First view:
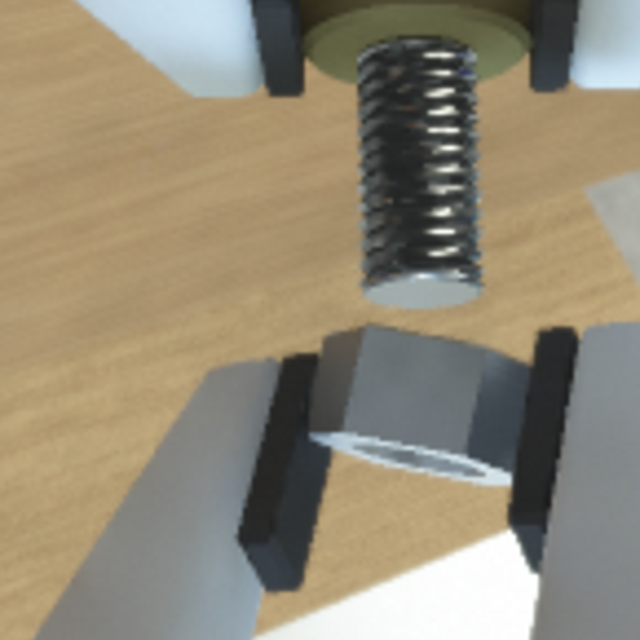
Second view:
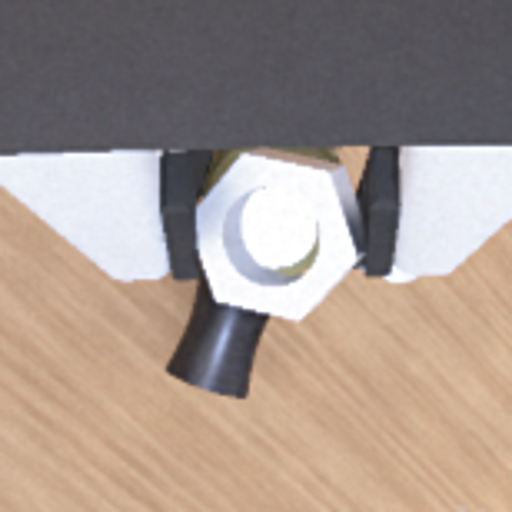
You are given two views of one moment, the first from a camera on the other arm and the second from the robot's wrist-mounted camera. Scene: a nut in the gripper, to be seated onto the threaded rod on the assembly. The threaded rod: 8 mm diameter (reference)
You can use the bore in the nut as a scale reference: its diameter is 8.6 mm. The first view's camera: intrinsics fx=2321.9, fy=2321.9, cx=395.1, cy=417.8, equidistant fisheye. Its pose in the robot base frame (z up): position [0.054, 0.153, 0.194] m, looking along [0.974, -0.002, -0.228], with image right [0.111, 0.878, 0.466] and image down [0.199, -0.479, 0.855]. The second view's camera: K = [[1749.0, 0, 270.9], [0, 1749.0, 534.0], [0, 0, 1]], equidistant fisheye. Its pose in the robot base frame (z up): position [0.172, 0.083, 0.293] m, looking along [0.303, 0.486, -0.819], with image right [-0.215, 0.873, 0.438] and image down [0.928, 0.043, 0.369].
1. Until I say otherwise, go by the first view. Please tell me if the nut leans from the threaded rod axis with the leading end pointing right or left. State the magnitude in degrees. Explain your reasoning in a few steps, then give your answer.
Leading end at (440, 352)
10 mm back along its center line: (406, 510)
If it were straight, that would be at (444, 512)
The difference has a component of 38.4 px left
At about 16.41 px/mm, that's 38.4 / 16.41 = 2.3 mm
Its back end leans asin(2.3 / 10) = 13° that way, so its leading end points right
Answer: 13° right
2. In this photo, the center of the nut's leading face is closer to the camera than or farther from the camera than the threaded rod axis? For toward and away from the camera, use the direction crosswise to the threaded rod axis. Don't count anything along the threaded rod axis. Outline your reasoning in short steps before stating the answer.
Leading end at (440, 352), threaded rod at (422, 294)
Gap along the axis ≈ 4.0 mm
Pushed straight on, it lands at (439, 289)
Its miss has a component of 4.0 px closer to the camera
Scale that way ≈ 4.1 px/mm
Offset = 4.0 / 4.1 = 1.0 mm
Answer: closer
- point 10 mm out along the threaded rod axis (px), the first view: (425, 451)
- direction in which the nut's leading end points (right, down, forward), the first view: [0.21, -0.97, 0.12]
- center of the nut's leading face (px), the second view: (290, 226)
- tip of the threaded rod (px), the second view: (275, 227)
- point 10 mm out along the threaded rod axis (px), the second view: (275, 243)
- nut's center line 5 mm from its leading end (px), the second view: (276, 234)
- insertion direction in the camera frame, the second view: [0.00, -0.31, 0.95]
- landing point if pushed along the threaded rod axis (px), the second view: (290, 220)
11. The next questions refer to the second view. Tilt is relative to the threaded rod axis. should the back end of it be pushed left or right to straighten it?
right
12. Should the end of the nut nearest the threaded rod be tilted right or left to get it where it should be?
left
